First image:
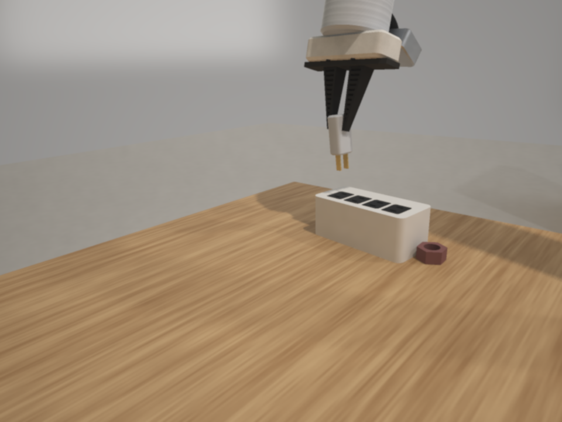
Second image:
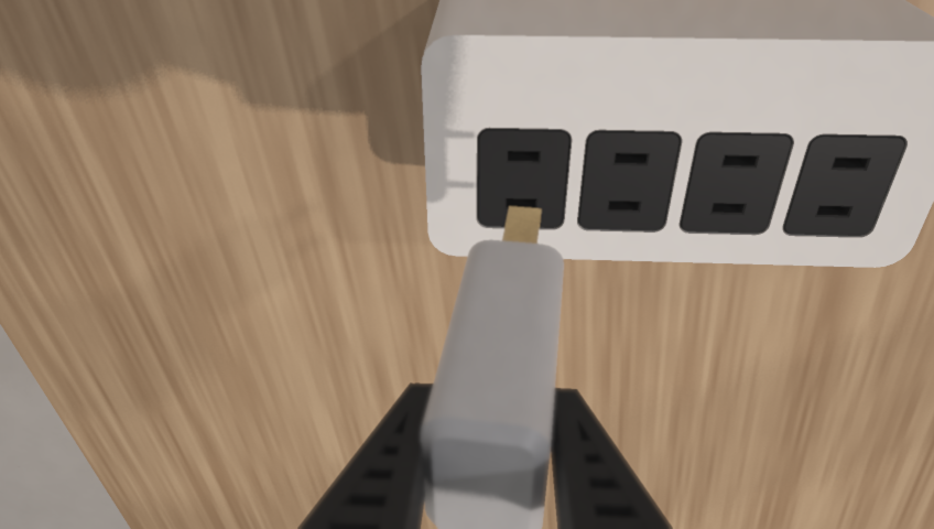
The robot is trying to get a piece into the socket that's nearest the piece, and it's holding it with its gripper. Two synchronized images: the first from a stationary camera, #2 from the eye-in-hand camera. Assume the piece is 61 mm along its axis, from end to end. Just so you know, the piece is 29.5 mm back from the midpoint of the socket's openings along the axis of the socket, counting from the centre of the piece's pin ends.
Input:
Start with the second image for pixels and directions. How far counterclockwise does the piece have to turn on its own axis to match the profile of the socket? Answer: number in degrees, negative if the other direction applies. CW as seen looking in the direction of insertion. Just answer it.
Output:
0

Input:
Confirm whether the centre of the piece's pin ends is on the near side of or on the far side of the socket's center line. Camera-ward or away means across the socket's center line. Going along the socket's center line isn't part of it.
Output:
Near side

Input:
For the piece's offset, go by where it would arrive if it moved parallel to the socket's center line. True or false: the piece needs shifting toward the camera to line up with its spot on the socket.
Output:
False

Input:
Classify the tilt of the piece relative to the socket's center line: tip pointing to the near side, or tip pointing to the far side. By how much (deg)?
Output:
0°

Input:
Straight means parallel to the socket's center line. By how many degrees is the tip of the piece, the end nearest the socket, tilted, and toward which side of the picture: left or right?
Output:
6° to the right

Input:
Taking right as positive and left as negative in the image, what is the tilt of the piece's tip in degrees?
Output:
6°
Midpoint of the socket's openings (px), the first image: (340,195)
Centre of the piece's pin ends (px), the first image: (342,169)
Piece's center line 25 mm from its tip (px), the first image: (341,147)
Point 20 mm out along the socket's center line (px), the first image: (340,178)
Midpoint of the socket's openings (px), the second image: (522,181)
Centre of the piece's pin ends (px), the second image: (523,236)
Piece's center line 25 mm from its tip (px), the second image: (510,316)
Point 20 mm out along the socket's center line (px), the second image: (523,225)
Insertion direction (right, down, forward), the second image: [0.05, -0.58, 0.81]
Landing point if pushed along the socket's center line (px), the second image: (521,168)
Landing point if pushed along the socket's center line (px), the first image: (342,194)

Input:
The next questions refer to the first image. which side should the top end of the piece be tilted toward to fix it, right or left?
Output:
right
